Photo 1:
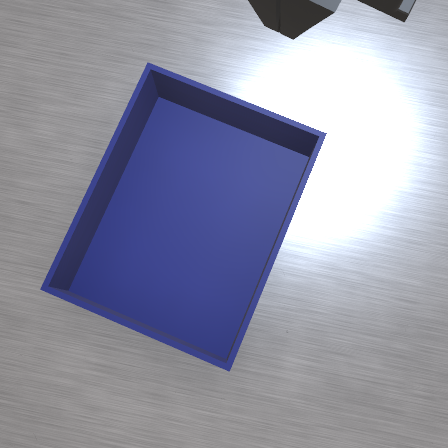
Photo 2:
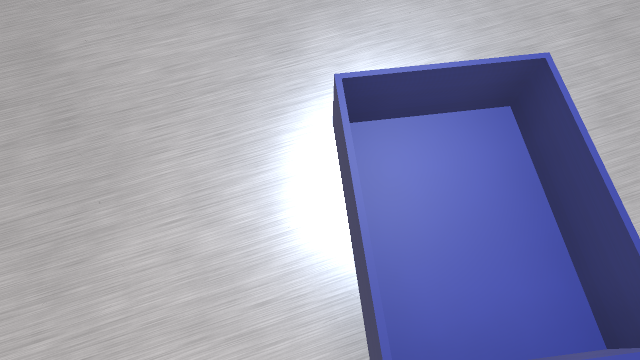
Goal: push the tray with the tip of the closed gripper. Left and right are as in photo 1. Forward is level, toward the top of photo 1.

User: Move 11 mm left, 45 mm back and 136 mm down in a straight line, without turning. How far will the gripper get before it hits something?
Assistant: All the way
